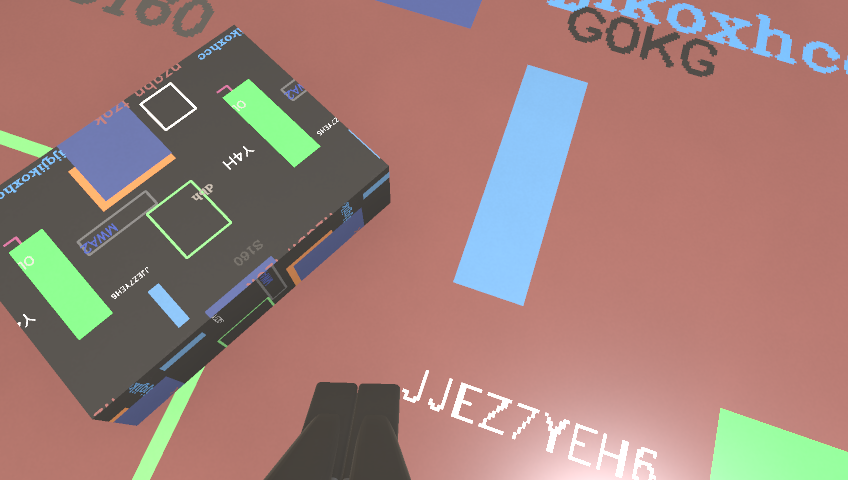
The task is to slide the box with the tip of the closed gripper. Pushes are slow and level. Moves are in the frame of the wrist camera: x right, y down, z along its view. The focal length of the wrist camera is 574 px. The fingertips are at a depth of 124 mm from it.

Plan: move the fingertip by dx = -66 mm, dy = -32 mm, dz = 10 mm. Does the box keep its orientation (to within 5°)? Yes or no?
No

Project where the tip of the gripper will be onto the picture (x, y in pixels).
(81, 250)

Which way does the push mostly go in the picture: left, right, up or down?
left

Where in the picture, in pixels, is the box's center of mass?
(188, 212)

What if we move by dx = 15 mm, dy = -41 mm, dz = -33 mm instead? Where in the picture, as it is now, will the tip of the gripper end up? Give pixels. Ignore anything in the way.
(431, 193)
